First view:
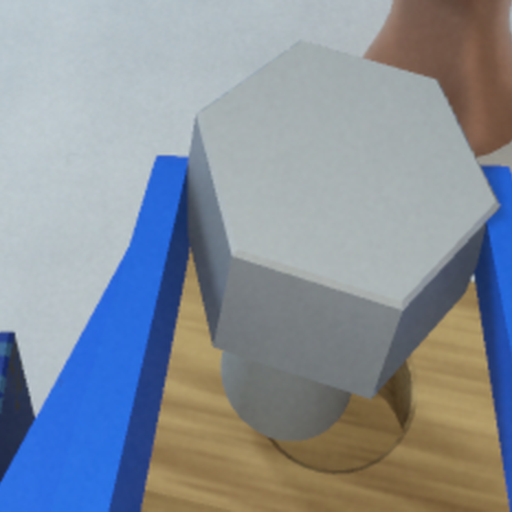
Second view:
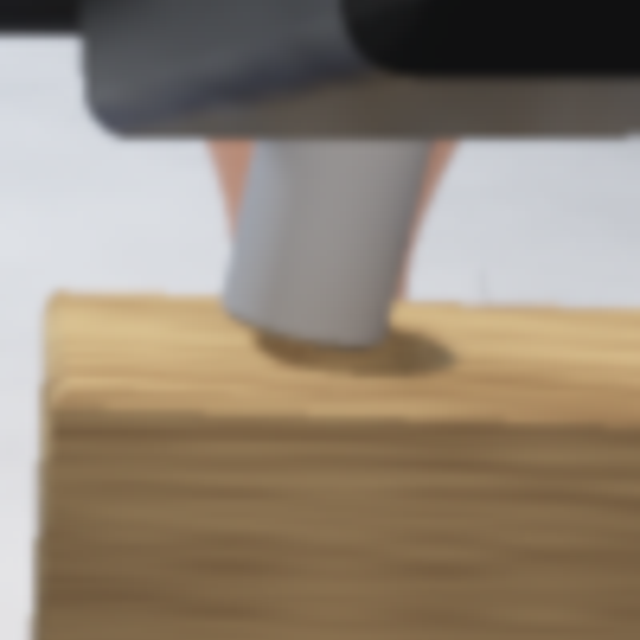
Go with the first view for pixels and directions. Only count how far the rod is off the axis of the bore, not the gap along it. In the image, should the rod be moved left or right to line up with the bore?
Right

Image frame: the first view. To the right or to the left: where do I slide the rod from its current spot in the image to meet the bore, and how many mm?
To the right, 6.0 mm

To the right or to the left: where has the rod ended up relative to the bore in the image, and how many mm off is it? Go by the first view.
To the left, 6.0 mm

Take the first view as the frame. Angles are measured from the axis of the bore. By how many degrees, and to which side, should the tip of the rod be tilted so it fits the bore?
9° to the right

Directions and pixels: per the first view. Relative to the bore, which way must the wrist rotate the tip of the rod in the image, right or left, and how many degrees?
Right, 9 degrees

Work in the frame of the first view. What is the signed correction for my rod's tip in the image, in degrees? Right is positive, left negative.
9°
